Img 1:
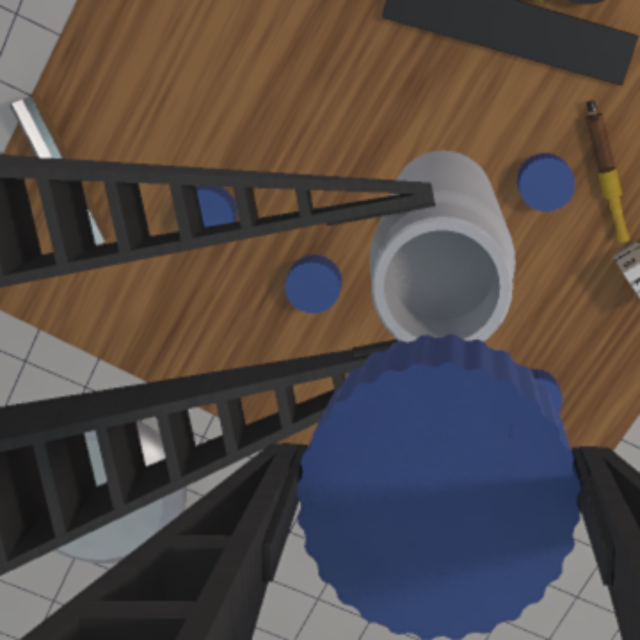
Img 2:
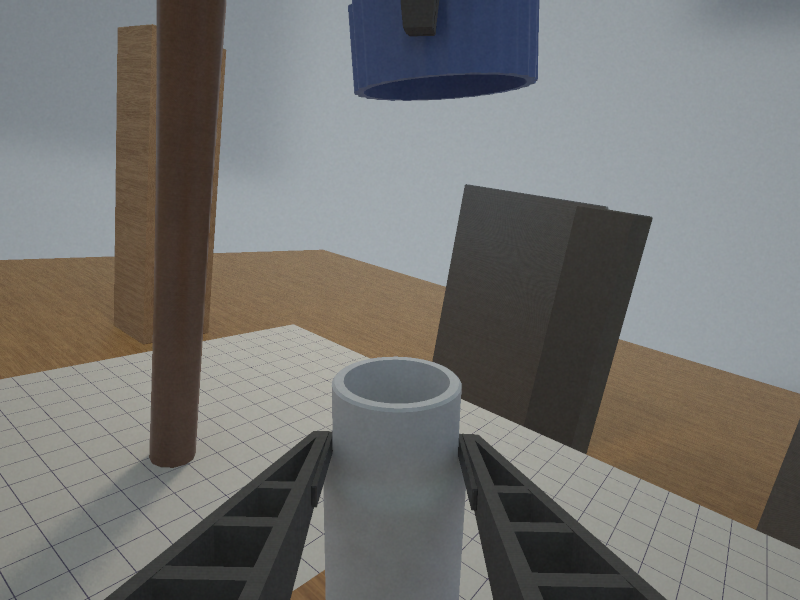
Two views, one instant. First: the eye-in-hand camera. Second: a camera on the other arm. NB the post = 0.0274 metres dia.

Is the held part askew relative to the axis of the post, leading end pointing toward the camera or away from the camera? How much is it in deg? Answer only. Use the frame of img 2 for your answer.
away, 1°
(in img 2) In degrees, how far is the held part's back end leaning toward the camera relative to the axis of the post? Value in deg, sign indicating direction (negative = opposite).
+1
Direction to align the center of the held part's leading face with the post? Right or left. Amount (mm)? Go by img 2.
left, 7.5 mm
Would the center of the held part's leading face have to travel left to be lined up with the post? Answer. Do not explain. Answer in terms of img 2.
yes
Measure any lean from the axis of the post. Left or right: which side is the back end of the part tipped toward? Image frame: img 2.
Left
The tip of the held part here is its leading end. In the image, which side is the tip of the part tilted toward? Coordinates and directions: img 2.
Right
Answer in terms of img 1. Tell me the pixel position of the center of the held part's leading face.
(441, 458)
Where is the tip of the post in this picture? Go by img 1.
(442, 287)
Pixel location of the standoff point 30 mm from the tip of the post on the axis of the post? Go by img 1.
(441, 335)
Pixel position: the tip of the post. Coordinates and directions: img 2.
(396, 379)
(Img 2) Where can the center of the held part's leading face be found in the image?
(444, 89)
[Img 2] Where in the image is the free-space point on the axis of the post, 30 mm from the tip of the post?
(399, 237)
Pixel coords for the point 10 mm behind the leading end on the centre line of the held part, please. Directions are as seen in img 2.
(442, 27)
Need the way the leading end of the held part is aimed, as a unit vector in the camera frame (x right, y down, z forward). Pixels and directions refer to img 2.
[0.05, 0.96, 0.27]
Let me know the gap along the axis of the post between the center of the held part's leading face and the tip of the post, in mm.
57.1 mm
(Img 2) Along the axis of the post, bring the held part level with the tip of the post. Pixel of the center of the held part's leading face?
(432, 382)
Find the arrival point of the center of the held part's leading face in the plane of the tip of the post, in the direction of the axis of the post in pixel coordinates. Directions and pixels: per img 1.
(442, 325)
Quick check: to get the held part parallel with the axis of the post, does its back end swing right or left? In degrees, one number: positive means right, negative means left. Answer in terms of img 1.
+2
